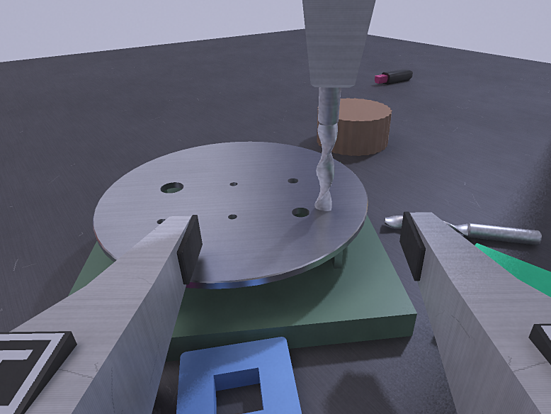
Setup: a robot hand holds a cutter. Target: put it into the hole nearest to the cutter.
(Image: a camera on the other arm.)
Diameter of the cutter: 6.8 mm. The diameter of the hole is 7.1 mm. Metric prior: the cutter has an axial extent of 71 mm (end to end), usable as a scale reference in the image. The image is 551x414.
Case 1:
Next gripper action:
Tilt the cutter's back end 10° to the far side, pivoting on its leading end. Move the cutter 8.8 mm left and 2.7 mm to the near side. Then guide it straight in.
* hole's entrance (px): x=300, y=212
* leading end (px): x=323, y=208
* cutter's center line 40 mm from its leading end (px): x=328, y=118
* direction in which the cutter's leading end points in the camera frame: [0.00, 0.76, 0.65]
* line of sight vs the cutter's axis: 48°
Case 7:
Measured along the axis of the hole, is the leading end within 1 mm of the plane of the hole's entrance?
yes
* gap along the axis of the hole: 0.5 mm
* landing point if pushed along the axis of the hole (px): x=323, y=209
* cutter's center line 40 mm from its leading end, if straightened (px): x=327, y=109
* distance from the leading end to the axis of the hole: 9.2 mm
